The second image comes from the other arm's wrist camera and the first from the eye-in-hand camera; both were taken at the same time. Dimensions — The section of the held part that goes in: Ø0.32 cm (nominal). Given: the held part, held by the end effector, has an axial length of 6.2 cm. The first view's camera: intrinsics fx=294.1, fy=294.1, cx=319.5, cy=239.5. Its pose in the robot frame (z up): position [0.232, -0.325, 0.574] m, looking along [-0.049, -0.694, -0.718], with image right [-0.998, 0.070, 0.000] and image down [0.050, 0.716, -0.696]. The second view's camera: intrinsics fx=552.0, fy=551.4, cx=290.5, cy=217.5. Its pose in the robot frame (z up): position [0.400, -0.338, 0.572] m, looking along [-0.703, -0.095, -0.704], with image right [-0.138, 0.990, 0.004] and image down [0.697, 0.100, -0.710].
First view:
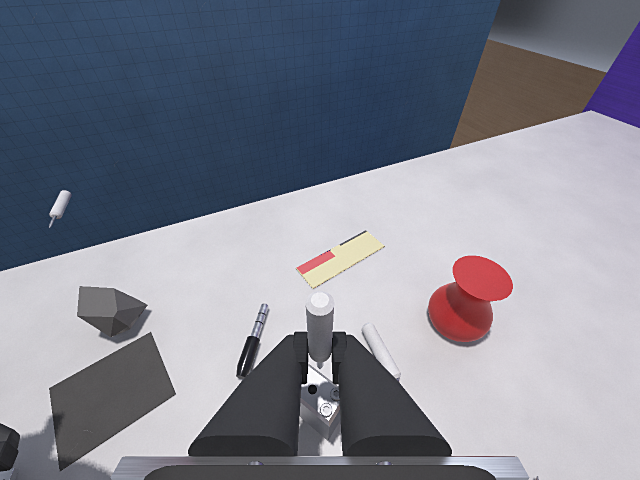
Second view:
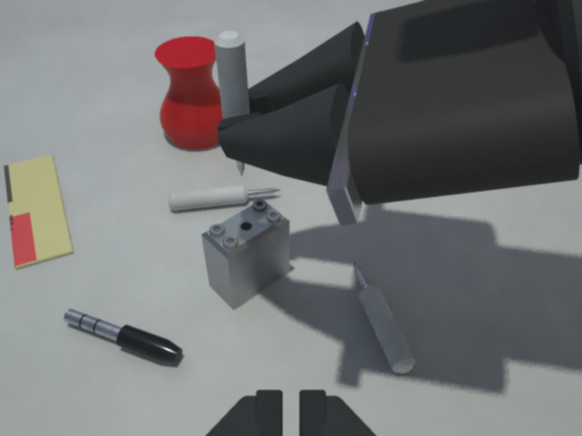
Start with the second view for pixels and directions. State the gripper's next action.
Shift the held part 4.6 mm towards the camera. Then push it straight in.
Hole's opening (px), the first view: [312, 389]
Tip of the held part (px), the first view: [320, 369]
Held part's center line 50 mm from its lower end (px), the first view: [319, 317]
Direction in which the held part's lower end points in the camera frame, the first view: [0.00, 0.70, 0.71]
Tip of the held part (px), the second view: [241, 175]
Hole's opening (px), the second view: [246, 226]
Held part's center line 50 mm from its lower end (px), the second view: [231, 67]
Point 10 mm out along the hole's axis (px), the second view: [244, 210]
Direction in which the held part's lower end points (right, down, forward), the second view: [0.01, 0.71, 0.70]
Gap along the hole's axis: 25.6 mm
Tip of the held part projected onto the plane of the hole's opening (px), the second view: [245, 219]
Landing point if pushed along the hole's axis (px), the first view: [320, 386]
